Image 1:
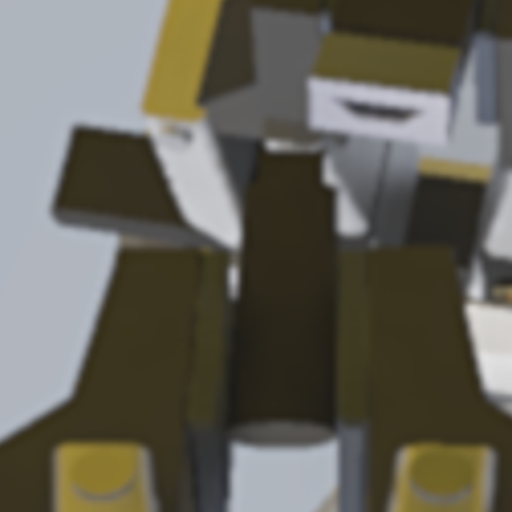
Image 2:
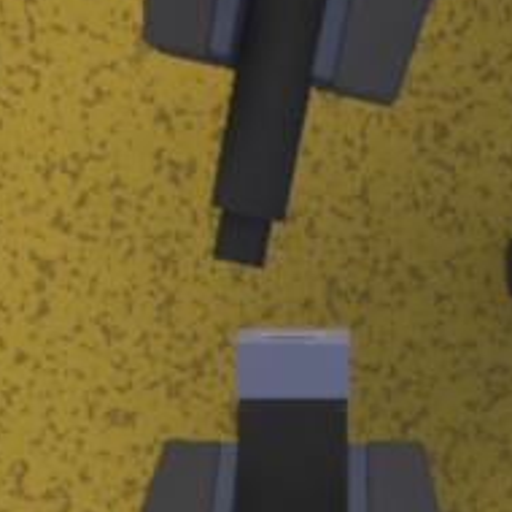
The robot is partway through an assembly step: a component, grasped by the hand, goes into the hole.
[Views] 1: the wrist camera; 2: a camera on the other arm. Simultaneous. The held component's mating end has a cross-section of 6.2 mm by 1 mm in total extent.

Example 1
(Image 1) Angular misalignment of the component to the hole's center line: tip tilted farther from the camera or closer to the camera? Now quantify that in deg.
11° farther
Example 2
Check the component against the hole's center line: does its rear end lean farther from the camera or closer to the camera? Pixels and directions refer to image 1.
closer
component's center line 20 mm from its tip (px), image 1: (286, 297)
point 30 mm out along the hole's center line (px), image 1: (307, 354)
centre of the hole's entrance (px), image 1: (378, 112)
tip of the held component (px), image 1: (292, 152)
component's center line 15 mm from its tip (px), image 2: (262, 131)
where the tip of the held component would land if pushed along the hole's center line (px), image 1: (312, 92)
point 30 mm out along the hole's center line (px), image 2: (289, 65)
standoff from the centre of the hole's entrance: 8.2 mm
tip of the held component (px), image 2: (237, 263)
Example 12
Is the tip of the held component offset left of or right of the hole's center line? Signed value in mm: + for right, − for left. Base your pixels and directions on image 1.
-6.6
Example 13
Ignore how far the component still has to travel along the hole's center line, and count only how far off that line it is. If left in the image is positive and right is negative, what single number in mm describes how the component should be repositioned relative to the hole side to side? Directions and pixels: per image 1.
-6.6 mm
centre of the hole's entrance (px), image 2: (292, 335)
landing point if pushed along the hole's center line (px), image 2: (239, 332)
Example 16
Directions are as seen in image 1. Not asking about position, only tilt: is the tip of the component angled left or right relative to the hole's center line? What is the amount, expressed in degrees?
10° left
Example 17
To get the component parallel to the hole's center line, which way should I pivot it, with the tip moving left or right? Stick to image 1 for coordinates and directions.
right
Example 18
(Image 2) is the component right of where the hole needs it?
no
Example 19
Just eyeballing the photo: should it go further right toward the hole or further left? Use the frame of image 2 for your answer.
It should go further right.
